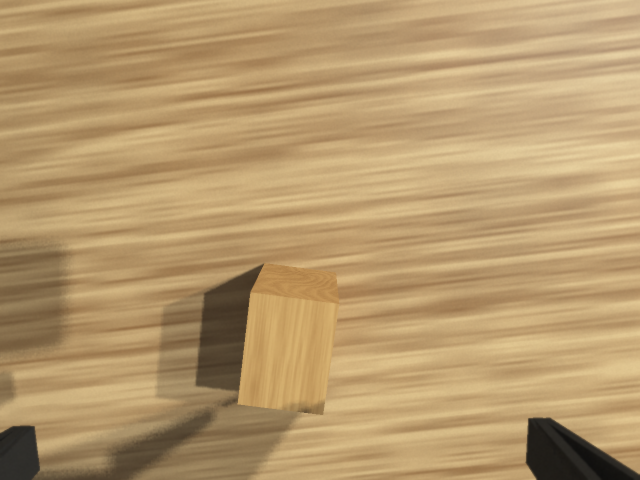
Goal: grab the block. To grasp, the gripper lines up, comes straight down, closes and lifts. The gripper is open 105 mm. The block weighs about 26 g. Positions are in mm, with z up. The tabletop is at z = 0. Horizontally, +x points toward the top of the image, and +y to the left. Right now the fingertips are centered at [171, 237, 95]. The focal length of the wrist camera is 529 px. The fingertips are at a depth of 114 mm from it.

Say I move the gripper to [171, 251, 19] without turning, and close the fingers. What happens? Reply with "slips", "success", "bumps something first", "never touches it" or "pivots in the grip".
success

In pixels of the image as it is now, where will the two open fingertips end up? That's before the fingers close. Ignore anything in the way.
[112, 328] and [405, 323]
